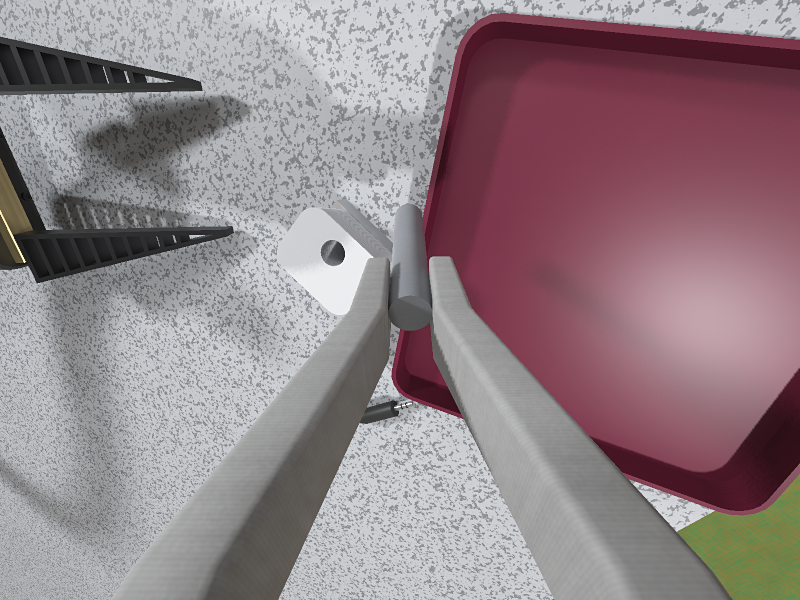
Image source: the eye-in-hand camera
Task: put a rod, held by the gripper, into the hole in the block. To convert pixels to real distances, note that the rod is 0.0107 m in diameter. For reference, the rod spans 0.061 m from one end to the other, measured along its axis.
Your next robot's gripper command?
Tilt the rod's rear end 24 degrees up in the image and 8 degrees farther from the camera, pivoting on its tip. Move the rod 0.0096 m down in the image and 0.0386 m farther from the camera. Then slide it straight in.
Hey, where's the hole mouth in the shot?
[332, 253]
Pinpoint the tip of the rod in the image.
[408, 217]
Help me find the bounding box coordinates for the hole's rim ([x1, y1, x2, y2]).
[320, 240, 345, 266]
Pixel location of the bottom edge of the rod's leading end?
[410, 230]
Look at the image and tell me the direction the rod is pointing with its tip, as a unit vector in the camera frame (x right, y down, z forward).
[0.02, -0.59, 0.81]
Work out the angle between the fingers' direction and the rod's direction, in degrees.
0 degrees
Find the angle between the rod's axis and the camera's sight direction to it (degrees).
22 degrees
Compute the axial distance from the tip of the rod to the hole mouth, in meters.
0.0108 m
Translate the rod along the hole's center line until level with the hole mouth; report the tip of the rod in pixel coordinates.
[413, 217]
